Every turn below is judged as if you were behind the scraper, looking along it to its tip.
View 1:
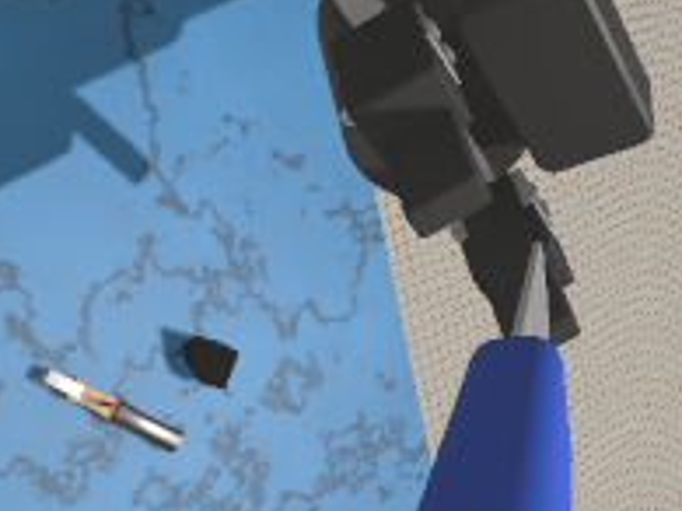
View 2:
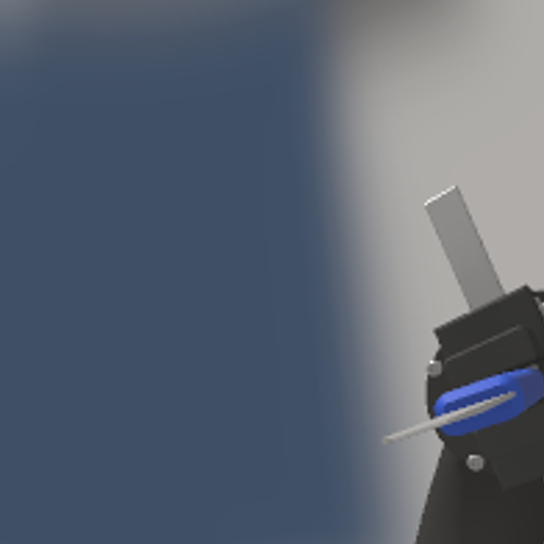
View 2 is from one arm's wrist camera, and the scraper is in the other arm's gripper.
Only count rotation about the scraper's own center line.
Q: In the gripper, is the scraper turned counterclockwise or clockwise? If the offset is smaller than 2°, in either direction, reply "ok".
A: counterclockwise
